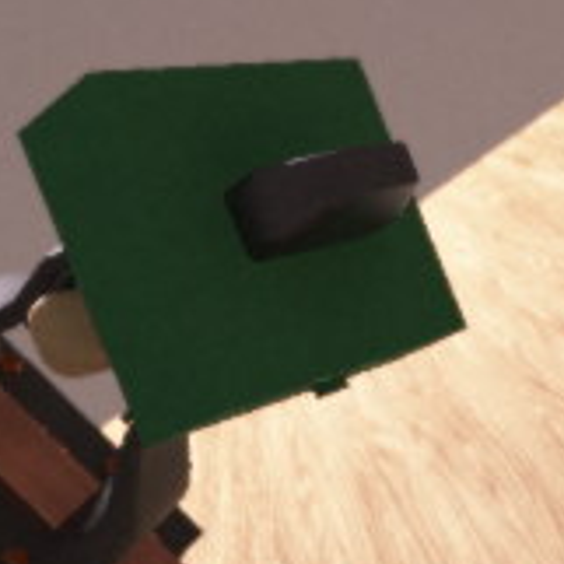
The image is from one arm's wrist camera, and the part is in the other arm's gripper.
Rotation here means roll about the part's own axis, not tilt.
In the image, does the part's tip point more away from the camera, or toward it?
toward

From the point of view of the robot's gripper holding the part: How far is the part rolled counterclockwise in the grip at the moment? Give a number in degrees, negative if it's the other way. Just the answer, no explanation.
19.9
